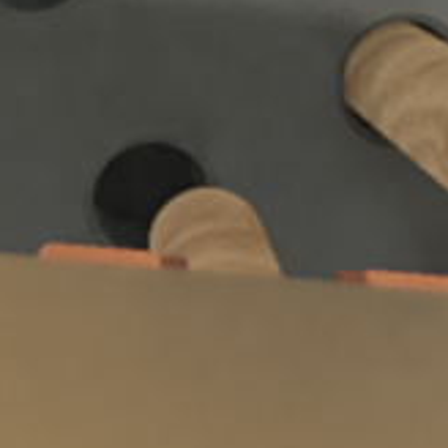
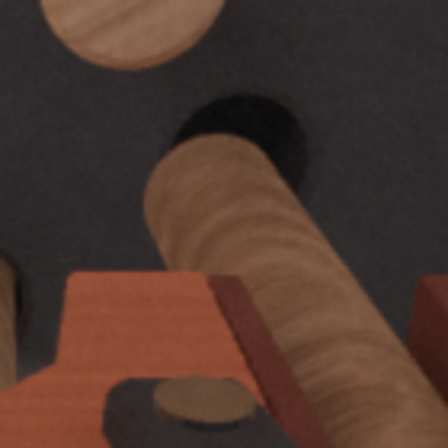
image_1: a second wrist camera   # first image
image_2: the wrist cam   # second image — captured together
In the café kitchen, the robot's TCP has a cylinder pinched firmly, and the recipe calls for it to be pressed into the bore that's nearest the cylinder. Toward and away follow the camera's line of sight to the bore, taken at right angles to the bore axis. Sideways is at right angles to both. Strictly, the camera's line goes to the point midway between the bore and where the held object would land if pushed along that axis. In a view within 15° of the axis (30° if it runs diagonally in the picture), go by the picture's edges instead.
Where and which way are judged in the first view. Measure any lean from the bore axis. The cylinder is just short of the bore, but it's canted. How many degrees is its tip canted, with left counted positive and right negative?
-4°

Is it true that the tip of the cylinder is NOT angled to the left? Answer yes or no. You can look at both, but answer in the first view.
yes

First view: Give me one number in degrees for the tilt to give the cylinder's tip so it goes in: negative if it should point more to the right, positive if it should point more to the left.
+4°

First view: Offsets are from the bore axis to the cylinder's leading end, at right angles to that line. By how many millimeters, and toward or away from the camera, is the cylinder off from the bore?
3 mm away from the camera.

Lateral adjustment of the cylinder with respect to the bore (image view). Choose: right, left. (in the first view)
Left

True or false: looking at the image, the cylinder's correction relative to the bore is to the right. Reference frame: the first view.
False

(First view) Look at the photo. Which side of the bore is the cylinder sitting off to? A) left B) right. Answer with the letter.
B
